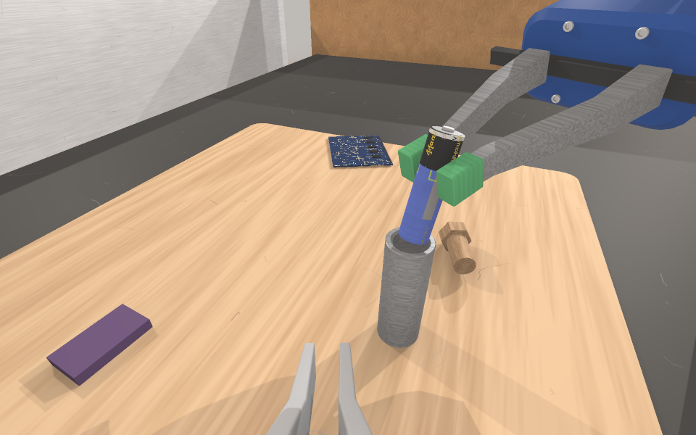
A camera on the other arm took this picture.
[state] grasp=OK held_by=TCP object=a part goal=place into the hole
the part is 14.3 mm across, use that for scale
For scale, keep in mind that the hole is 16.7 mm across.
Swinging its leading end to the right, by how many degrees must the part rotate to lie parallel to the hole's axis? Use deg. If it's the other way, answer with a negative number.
9

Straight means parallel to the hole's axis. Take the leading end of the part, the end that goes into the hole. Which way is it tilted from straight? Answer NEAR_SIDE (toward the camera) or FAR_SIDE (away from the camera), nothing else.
NEAR_SIDE

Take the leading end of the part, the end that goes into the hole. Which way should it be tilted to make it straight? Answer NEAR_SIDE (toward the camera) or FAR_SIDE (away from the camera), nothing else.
FAR_SIDE
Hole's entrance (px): (410, 240)
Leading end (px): (413, 237)
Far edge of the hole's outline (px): (412, 230)
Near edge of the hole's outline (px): (408, 251)
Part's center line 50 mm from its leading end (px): (447, 130)
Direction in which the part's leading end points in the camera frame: [-0.21, 0.88, 0.43]
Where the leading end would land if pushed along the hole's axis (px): (412, 241)
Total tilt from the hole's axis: 13°
